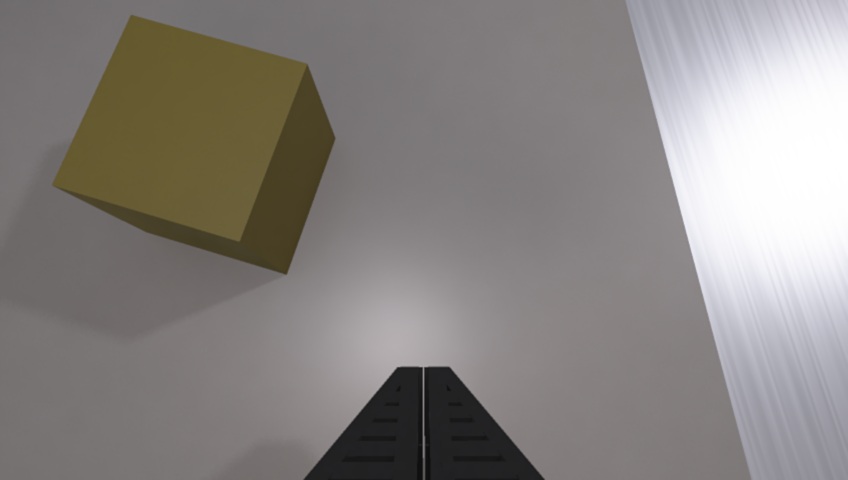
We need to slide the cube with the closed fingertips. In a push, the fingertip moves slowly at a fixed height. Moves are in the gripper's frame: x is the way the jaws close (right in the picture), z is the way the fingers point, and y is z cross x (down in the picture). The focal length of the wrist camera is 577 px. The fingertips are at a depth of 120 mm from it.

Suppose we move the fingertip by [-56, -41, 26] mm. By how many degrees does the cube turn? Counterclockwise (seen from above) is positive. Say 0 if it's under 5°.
-34

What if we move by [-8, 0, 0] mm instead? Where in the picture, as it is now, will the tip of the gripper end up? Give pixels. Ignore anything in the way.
[383, 385]
